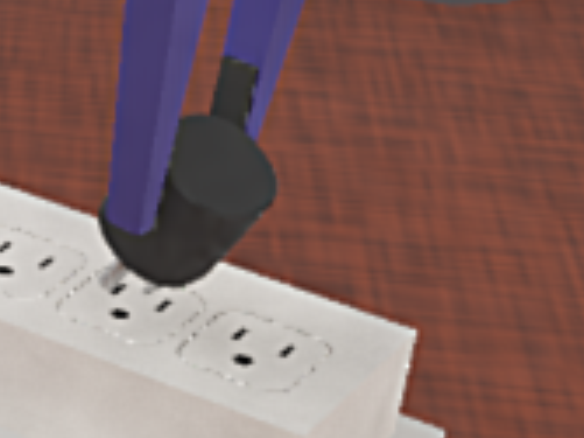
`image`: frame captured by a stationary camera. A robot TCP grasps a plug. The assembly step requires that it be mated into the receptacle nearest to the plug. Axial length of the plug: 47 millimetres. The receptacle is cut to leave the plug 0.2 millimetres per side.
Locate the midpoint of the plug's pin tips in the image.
[121, 277]
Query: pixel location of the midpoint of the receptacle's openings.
[131, 305]
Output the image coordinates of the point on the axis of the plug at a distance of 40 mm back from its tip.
[203, 181]
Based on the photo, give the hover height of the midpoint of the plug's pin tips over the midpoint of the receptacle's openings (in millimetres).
9.8 mm
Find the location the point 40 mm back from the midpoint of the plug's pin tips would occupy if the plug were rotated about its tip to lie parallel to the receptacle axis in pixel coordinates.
[143, 134]
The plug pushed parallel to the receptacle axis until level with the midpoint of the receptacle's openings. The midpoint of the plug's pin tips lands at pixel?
[116, 310]
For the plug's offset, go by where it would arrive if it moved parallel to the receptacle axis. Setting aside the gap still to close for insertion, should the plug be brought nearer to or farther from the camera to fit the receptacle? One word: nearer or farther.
farther
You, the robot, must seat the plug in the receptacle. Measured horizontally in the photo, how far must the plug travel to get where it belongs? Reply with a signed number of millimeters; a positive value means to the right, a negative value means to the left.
+3.3 mm
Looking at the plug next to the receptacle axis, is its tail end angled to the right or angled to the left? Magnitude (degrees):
right, 23°
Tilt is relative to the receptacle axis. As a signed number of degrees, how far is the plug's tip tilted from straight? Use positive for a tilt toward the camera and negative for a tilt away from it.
-18°
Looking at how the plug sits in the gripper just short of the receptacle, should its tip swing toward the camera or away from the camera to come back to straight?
Its tip should swing 18° toward the camera.
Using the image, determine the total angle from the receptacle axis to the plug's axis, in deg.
29°
